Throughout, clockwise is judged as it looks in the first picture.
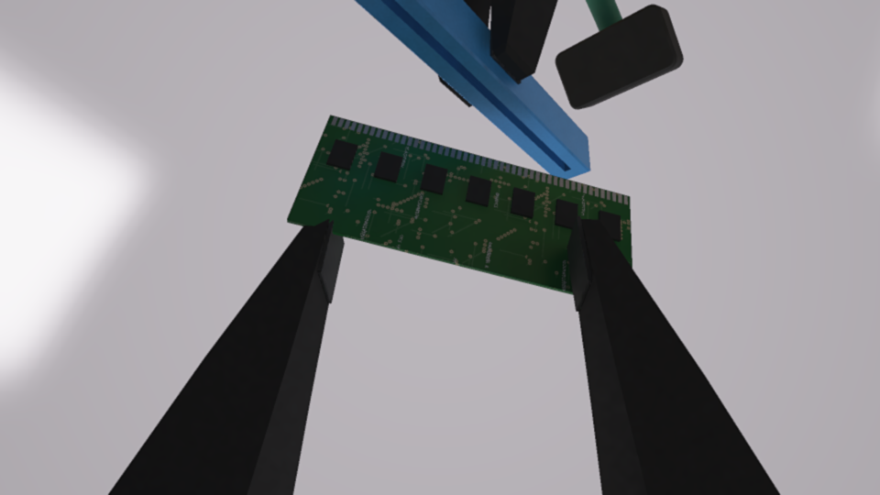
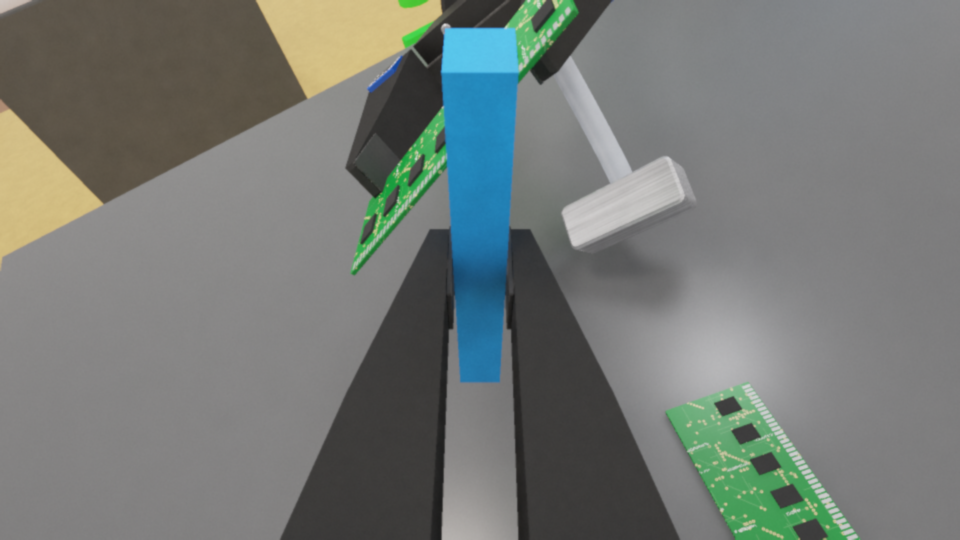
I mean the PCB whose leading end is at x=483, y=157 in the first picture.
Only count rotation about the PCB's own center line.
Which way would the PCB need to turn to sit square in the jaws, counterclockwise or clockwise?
counterclockwise
